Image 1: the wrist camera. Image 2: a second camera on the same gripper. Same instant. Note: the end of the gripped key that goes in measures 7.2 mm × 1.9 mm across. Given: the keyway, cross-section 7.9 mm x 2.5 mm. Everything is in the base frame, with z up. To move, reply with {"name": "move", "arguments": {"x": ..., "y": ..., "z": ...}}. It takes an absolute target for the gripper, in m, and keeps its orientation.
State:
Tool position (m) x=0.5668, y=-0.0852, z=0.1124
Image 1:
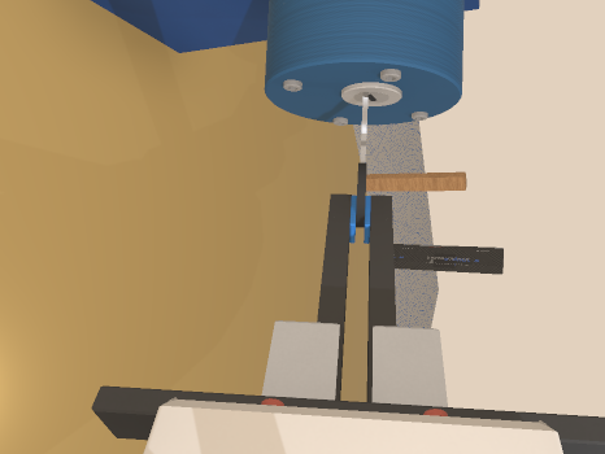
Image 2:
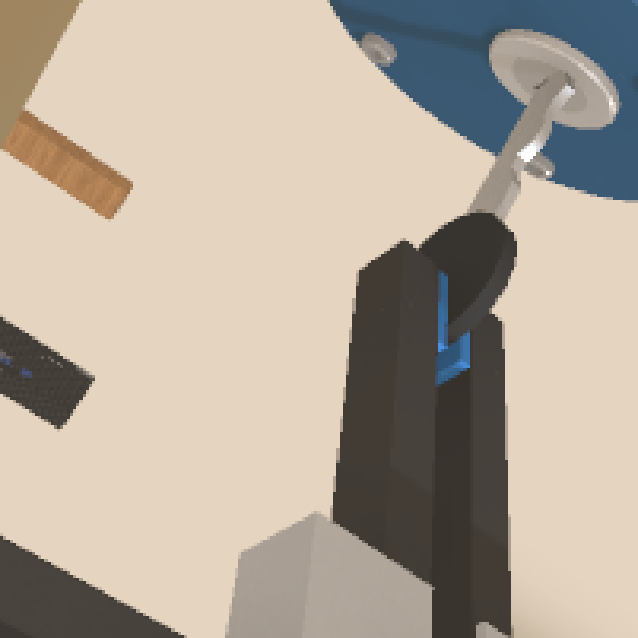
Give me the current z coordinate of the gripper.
0.1124 m
